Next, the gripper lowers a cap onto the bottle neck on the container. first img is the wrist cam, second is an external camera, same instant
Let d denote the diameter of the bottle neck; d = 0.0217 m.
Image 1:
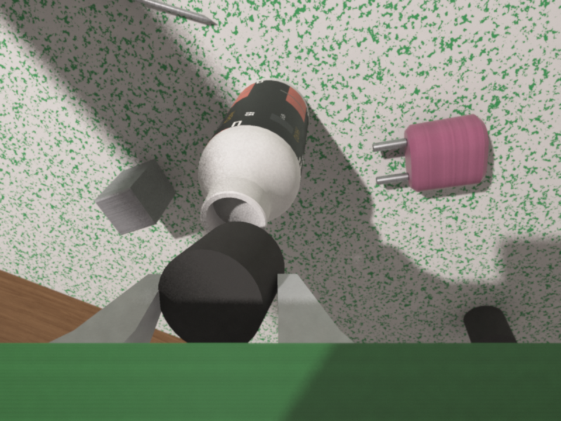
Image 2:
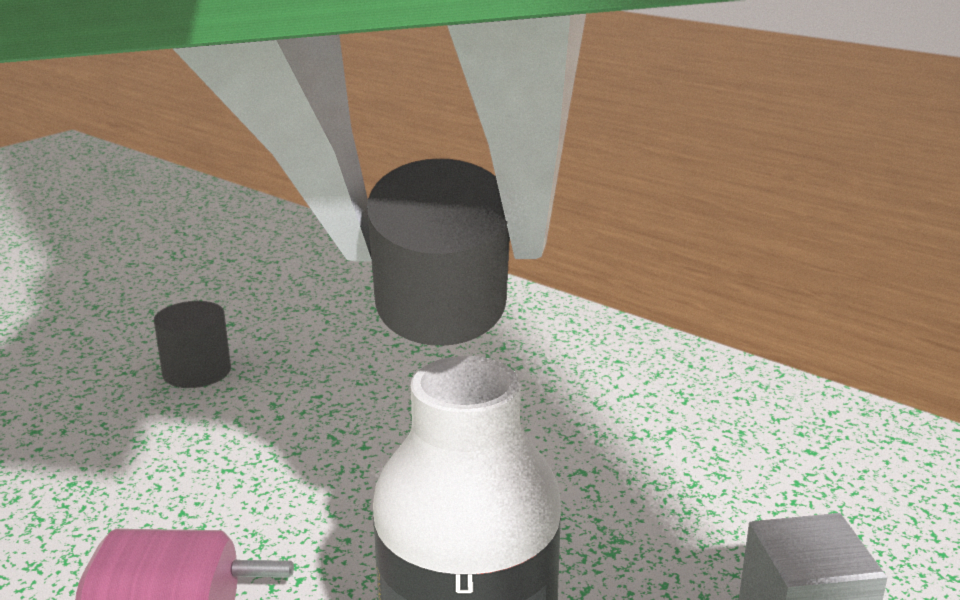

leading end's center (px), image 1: (241, 263)
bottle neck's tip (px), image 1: (233, 220)
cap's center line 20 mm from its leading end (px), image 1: (215, 295)
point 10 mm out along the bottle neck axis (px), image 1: (225, 240)
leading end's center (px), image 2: (440, 297)
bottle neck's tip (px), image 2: (465, 381)
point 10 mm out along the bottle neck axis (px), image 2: (465, 336)
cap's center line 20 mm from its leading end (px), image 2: (439, 220)
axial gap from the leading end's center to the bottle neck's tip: 16.2 mm
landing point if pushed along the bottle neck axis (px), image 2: (442, 369)
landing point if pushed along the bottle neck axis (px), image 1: (251, 230)
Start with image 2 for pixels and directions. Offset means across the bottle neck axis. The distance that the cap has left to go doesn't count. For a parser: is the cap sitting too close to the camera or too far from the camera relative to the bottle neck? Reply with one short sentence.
It is too far from the camera.
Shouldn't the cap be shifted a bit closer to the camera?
Yes
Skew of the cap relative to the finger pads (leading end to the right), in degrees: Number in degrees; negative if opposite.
-13
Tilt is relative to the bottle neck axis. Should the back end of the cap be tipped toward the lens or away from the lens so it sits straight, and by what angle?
Away from the lens, 21°
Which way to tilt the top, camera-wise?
Away from the camera.
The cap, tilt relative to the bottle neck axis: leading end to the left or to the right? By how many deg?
left, 1 degree
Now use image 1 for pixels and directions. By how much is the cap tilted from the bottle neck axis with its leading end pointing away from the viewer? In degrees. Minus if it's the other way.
17
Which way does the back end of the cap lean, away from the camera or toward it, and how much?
Toward the camera, 17 degrees.
